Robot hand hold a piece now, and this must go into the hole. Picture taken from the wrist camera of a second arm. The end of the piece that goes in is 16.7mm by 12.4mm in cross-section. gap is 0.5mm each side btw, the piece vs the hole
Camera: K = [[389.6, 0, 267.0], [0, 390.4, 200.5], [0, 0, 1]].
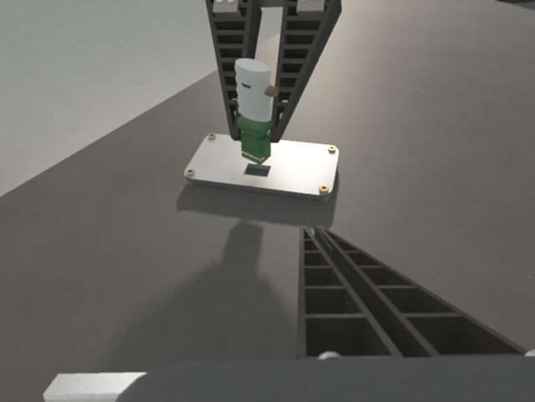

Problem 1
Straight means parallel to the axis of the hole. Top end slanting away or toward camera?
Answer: toward
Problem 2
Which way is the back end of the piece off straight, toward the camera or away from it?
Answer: Toward the camera, by 3°.
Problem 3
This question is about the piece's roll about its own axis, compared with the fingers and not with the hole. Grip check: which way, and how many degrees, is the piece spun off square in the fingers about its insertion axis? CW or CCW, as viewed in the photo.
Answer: CW 23°
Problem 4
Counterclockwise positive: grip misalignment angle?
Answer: -23°
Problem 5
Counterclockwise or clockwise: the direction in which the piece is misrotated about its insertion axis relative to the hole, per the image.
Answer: clockwise
